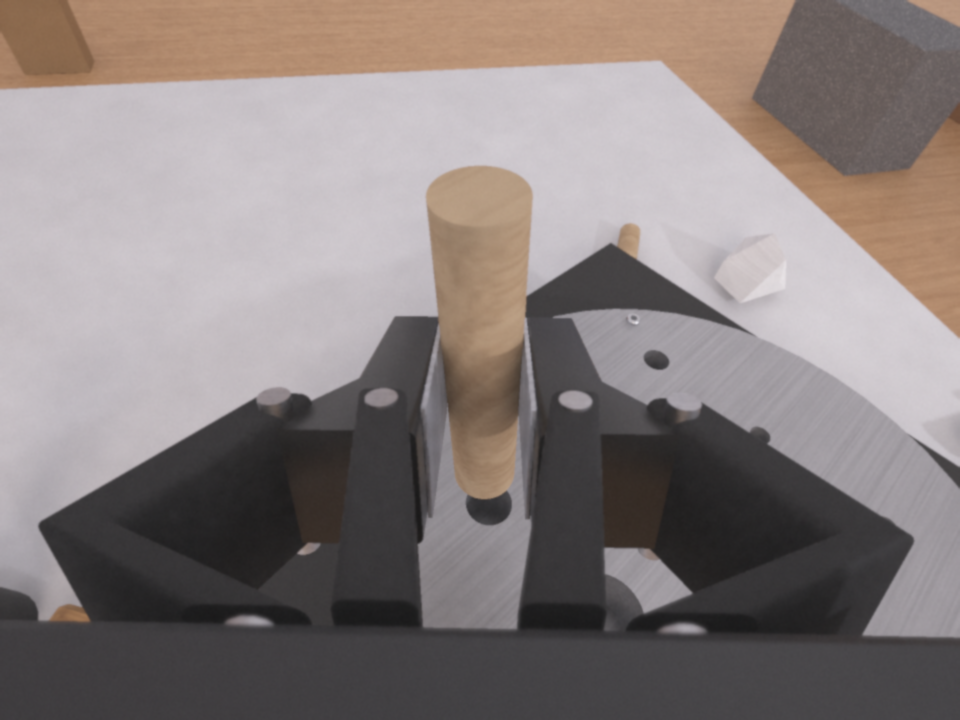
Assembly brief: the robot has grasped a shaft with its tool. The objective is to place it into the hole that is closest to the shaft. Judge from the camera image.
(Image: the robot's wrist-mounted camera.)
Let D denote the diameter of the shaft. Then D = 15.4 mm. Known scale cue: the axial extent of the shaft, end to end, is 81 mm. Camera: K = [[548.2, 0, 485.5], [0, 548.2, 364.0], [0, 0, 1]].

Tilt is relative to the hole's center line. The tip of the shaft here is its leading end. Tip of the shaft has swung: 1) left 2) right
2
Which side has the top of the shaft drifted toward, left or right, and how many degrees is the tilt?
Left, 4.8°
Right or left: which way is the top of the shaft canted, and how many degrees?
Left, 4.8 degrees
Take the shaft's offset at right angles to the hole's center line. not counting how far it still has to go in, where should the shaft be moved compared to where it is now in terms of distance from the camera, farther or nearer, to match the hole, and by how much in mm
farther, 13 mm
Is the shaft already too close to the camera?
Yes
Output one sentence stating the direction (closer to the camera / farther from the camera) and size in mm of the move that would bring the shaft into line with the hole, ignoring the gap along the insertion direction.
Move it 13 mm farther from the camera.
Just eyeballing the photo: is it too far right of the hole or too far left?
It's too far left.
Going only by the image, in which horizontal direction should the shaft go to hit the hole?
Rightward
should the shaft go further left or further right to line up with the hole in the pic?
further right
